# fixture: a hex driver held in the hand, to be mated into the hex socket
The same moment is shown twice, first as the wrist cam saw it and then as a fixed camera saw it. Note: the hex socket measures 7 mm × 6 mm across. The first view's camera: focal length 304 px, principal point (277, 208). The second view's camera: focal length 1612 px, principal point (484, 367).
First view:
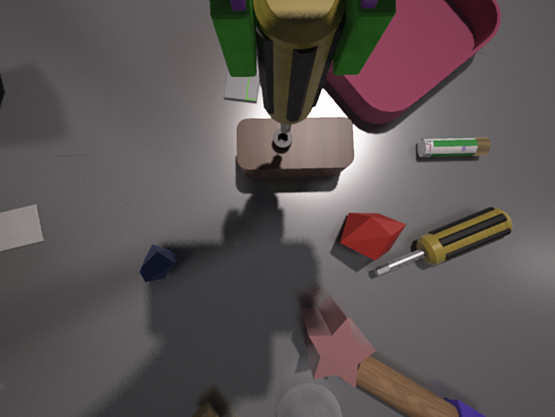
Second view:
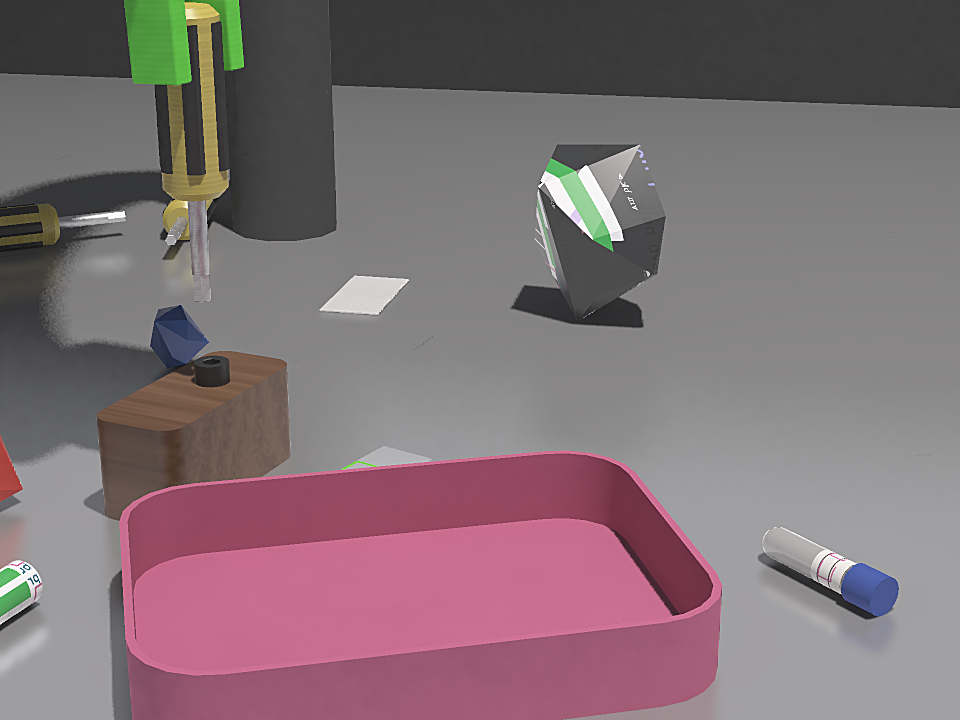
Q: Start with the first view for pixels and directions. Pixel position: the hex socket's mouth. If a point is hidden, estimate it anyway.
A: (282, 137)
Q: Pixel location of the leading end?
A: (285, 128)
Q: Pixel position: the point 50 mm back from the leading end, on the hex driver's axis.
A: (289, 90)
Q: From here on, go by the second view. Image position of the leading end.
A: (202, 300)
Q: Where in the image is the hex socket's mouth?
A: (211, 361)
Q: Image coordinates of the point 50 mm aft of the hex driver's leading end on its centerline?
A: (194, 163)
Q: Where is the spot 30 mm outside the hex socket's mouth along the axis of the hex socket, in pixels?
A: (206, 282)
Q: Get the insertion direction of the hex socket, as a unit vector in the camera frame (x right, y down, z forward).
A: [0.00, 0.94, 0.34]
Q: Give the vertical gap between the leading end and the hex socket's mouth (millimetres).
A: 23 mm
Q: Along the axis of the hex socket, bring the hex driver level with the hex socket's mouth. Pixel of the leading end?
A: (206, 361)
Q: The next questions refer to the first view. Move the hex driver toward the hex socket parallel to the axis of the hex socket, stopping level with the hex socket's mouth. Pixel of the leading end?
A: (284, 140)
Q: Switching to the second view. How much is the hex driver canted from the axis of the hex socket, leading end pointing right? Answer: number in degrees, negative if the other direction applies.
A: 0.0
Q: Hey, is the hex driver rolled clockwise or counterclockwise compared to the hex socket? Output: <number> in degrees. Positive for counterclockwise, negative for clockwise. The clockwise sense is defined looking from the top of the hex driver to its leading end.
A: 0.0
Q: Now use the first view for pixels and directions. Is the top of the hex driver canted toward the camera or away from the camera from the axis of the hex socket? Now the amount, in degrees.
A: 0.0°
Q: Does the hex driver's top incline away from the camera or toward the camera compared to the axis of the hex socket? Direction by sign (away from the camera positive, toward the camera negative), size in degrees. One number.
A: 0.0
